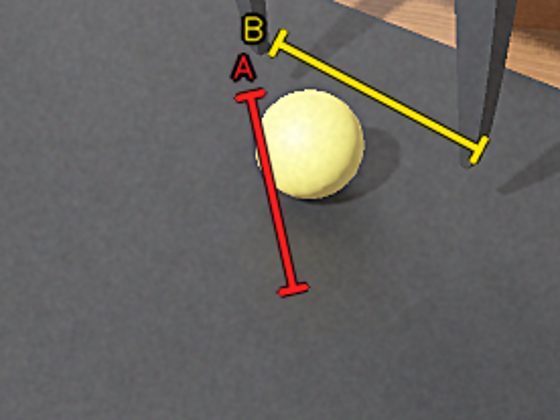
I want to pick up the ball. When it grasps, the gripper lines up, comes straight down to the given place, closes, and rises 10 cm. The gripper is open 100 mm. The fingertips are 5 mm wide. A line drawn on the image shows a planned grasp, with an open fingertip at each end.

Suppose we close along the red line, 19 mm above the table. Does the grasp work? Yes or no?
No
